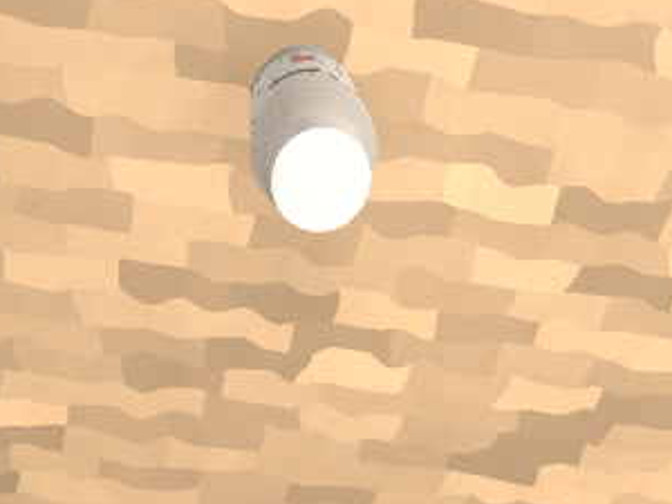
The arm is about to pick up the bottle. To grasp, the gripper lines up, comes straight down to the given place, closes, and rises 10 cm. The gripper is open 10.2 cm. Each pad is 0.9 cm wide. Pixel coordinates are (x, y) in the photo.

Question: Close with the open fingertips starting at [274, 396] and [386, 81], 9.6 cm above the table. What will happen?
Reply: A finger catches its edge, and pushes it aside.
